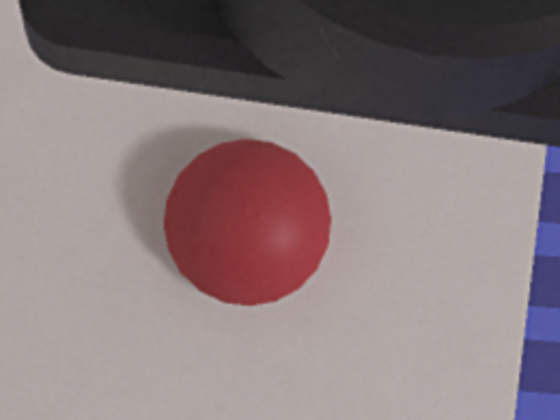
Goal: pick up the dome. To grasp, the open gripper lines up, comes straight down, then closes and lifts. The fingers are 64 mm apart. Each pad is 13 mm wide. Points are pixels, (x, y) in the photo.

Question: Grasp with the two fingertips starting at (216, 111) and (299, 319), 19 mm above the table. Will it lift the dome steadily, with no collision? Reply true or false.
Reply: false
